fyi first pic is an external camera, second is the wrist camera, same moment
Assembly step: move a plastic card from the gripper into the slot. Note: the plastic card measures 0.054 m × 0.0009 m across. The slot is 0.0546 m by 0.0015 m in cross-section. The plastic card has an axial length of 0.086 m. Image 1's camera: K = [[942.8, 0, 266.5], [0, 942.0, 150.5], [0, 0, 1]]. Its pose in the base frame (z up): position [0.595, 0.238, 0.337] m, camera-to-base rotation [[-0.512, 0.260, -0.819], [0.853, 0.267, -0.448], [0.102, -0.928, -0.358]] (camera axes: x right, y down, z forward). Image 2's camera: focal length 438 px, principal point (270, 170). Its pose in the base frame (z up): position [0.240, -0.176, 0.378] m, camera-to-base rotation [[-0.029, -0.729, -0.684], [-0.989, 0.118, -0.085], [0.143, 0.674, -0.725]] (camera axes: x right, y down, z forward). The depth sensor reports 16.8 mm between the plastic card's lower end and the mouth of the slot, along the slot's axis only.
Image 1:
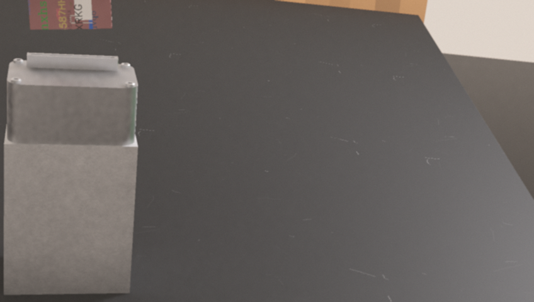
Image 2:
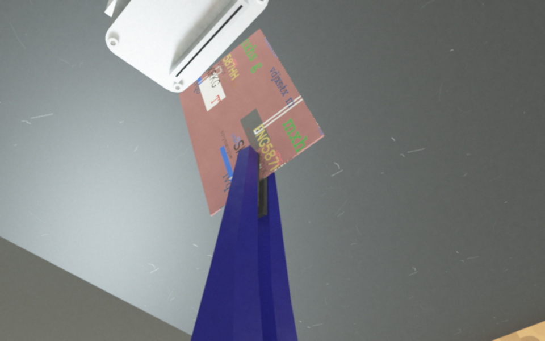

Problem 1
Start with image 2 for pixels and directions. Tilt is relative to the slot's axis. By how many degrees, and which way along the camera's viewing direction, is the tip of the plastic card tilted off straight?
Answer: 2° toward the camera
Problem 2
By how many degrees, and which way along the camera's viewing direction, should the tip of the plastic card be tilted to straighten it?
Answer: 2° away from the camera
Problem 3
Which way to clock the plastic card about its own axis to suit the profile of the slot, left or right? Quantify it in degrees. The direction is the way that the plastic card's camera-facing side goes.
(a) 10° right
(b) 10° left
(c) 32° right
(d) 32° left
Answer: b
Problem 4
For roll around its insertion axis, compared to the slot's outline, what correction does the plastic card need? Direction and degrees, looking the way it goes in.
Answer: Counterclockwise 10°
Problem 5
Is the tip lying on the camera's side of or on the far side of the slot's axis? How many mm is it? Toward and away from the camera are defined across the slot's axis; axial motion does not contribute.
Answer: 2.8 mm to the far side
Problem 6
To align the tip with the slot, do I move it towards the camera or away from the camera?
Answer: towards
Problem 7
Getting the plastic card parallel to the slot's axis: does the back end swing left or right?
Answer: left
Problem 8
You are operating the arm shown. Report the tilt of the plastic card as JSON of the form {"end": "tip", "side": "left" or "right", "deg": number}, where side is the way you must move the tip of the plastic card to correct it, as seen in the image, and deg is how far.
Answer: {"end": "tip", "side": "right", "deg": 9}
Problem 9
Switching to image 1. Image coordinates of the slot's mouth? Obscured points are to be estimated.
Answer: (73, 55)
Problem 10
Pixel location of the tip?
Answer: (71, 29)
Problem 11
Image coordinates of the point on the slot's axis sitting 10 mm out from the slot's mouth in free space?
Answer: (73, 41)
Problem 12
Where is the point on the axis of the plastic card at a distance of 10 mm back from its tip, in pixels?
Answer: (70, 14)
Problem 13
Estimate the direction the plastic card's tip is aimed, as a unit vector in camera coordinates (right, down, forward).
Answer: [0.01, 0.96, 0.26]
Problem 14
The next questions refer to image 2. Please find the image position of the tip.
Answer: (218, 62)
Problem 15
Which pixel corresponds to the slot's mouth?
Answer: (207, 42)
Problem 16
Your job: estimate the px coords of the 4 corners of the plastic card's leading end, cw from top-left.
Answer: (180, 92), (257, 29), (258, 31), (181, 93)
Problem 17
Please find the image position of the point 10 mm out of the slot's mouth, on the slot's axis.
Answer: (208, 51)
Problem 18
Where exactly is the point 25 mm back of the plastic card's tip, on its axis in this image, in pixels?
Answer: (229, 89)
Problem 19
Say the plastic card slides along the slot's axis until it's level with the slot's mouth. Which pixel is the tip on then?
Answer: (216, 47)
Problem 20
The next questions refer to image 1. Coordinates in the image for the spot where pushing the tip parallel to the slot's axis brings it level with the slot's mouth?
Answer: (70, 53)
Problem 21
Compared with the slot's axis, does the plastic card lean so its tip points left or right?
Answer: right
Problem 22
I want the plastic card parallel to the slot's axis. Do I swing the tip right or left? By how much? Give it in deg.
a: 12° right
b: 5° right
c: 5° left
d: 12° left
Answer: c
